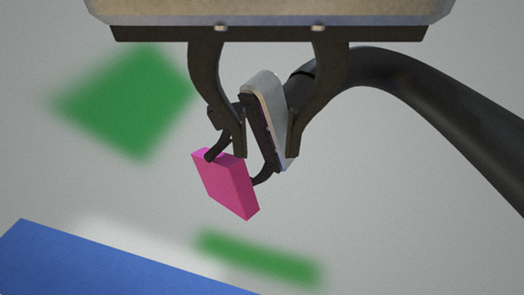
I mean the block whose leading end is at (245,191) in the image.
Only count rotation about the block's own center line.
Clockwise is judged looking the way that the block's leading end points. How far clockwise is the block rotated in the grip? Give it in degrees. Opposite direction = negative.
-16
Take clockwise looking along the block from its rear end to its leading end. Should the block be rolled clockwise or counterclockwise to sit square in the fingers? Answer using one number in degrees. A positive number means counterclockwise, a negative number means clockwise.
-16
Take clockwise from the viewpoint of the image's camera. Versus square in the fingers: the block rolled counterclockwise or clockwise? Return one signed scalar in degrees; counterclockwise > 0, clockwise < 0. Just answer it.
-16
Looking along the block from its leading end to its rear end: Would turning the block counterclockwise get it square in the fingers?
yes
